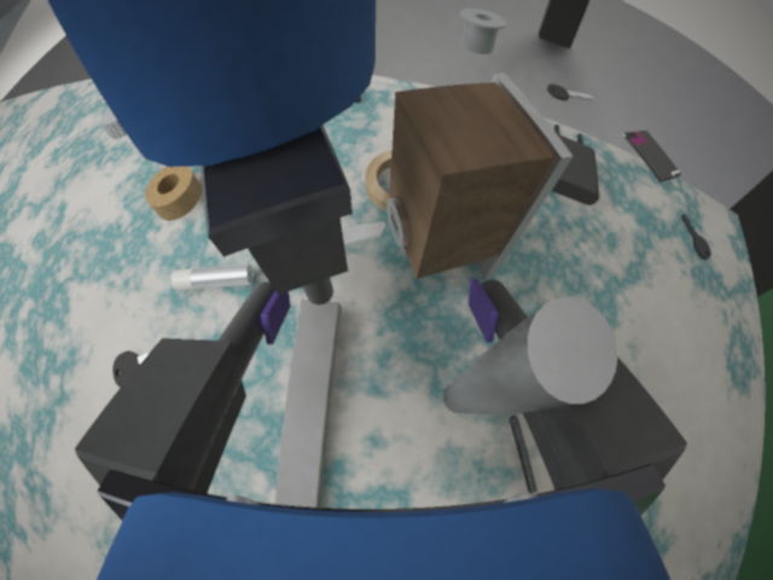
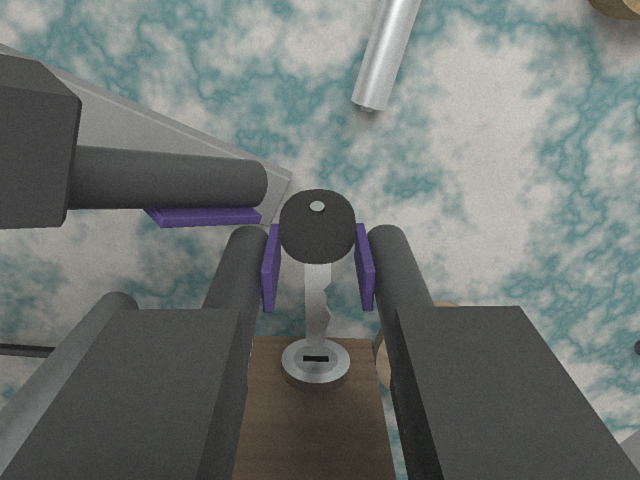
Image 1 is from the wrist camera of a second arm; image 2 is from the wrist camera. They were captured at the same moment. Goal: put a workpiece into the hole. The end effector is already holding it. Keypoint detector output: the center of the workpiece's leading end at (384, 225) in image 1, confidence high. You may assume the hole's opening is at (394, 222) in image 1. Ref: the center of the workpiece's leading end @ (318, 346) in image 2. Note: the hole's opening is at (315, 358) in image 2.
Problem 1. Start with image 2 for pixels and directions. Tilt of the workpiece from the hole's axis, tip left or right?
Right
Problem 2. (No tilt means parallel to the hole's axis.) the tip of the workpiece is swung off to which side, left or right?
right
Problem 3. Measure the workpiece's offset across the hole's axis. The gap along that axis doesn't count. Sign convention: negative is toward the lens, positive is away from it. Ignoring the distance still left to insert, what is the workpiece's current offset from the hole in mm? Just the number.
1
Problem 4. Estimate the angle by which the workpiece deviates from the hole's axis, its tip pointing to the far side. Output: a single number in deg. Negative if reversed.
0
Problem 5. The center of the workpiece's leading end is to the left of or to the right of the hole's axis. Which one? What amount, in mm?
1 mm right
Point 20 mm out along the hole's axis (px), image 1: (347, 235)
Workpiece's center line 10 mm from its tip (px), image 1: (361, 232)
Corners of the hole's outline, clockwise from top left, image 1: (391, 213), (397, 228), (397, 232), (391, 217)
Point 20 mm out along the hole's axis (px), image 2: (319, 301)
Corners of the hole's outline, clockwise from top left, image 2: (303, 355), (328, 356), (328, 362), (302, 361)
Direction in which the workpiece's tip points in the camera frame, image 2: [0.01, 0.90, 0.43]
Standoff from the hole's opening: 4 mm
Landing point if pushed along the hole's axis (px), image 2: (317, 357)
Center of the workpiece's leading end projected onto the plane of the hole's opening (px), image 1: (394, 222)
